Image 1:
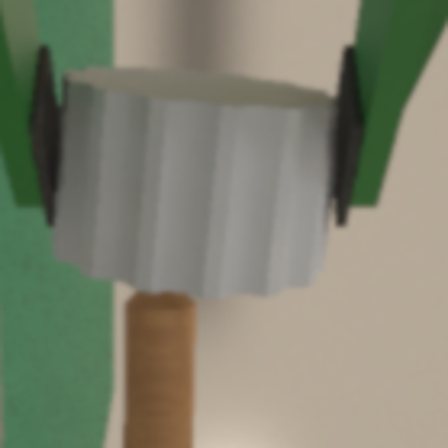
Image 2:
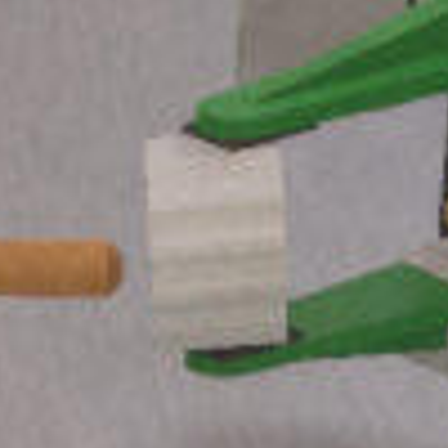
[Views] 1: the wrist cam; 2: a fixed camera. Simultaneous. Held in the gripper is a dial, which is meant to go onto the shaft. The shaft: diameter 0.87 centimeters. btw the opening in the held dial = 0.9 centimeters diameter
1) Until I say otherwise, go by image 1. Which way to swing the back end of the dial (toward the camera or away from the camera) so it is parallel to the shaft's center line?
Away
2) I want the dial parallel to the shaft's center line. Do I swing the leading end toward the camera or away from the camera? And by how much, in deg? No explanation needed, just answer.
Toward, 6°
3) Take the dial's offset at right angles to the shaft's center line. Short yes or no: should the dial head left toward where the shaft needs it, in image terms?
Yes
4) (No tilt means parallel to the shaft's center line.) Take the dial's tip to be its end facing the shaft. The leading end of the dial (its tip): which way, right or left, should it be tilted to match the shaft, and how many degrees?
Right, 4°
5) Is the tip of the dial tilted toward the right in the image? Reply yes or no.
no
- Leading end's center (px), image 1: [187, 255]
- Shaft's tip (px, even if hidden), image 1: [161, 286]
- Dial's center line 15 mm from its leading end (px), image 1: [199, 131]
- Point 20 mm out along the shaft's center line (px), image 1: [163, 121]
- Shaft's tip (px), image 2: [121, 269]
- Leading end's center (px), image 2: [150, 246]
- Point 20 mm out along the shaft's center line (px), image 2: [250, 272]
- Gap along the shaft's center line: 4.2 mm
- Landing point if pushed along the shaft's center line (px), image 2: [123, 246]
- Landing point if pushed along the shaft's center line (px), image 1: [186, 290]
